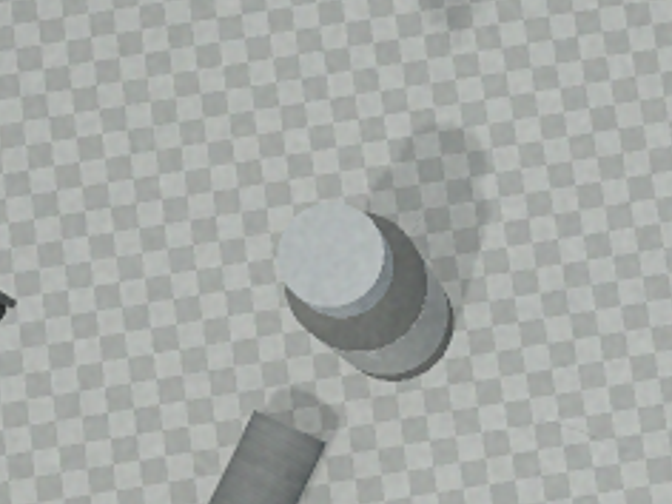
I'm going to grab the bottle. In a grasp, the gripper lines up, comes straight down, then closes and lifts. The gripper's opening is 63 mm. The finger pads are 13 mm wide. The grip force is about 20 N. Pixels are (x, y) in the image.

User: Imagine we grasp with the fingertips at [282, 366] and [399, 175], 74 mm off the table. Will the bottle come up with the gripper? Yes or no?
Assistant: Yes
